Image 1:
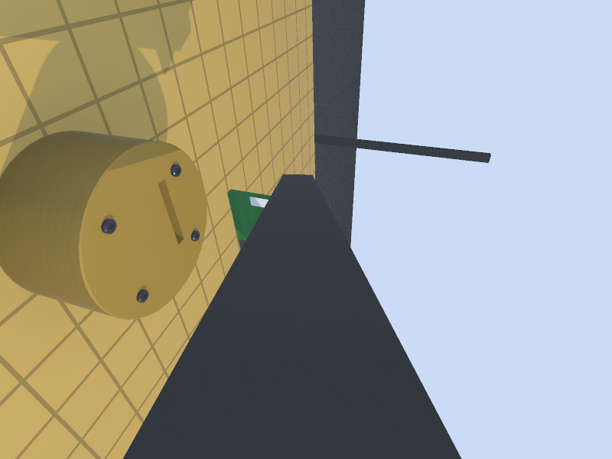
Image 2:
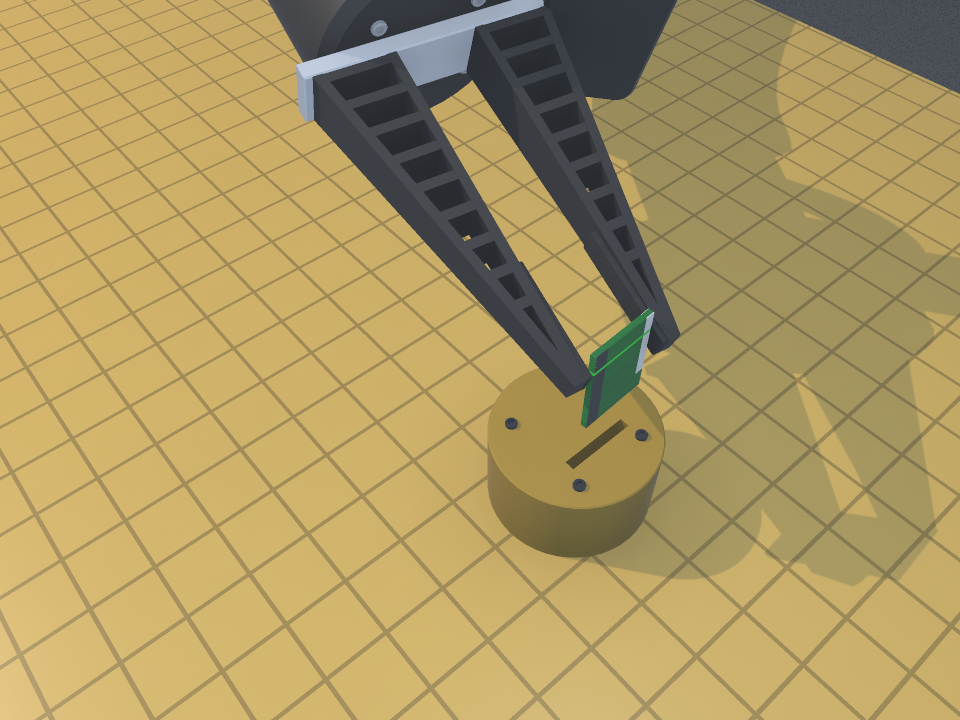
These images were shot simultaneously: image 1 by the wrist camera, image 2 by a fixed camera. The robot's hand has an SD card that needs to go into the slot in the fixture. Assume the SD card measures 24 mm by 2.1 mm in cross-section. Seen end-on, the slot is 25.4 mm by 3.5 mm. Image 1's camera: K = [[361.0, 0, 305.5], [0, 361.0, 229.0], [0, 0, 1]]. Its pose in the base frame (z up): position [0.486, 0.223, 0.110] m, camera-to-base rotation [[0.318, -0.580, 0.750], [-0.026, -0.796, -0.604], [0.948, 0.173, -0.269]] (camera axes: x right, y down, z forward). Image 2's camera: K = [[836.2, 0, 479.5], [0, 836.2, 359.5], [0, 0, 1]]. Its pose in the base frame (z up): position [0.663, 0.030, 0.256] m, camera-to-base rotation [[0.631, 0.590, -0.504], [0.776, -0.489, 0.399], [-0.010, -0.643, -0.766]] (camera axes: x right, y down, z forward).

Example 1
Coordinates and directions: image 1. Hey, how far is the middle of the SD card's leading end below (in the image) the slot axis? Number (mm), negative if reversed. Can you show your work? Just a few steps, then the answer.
Leading end at [235, 221], slot at [171, 213]
Gap along the axis ≈ 23.1 mm
Pushed straight in, it lands at [175, 209]
Its miss has a component of 4.2 px toward the top of the picture
Scale that way ≈ 2.92 px/mm
Offset = 4.2 / 2.92 = 1.4 mm
=> -1.4
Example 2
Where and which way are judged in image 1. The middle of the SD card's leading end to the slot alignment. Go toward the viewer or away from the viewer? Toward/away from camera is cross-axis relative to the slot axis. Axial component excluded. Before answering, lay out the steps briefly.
Image 1: leading end at [235, 221], slot at [171, 213]
Image 2: leading end at [610, 404], slot at [597, 443]
Let g be the gap along the axis, d the offset away from image 1's camera, and s the offset downward in image 1
s ≈ -1.4 mm
In image 1 it looks 19.5 mm out along the axis: 0.81 g + 0.59 d = 19.5
In image 2 it looks 12.2 mm out along the axis: 0.57 g - 0.8 d - 0.17 s = 12.2
Solving: g = 23.0 mm, d = 1.4 mm
=> Toward
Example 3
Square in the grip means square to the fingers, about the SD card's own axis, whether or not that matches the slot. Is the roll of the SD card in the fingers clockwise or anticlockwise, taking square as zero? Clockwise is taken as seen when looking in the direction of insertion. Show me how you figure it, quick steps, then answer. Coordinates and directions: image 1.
Across its leading end, its midline runs from [228, 190] to [241, 247]
Square in the fingers, that would run from [232, 186] to [237, 252]
So it's rolled about 13° anticlockwise
=> Anticlockwise
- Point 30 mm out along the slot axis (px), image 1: [251, 228]
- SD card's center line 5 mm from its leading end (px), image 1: [249, 223]
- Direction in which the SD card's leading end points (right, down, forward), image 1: [-0.95, -0.17, 0.27]
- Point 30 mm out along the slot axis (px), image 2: [607, 385]
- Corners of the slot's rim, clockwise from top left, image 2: [565, 462], [620, 419], [628, 425], [573, 469]
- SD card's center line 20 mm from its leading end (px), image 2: [618, 361]
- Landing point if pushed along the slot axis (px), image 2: [602, 447]
